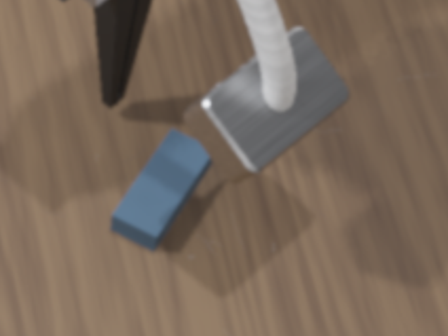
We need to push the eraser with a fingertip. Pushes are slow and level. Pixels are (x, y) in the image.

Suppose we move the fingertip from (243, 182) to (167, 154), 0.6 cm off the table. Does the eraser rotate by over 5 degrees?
Yes

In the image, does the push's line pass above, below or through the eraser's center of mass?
Above it

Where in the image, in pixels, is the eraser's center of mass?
(162, 189)
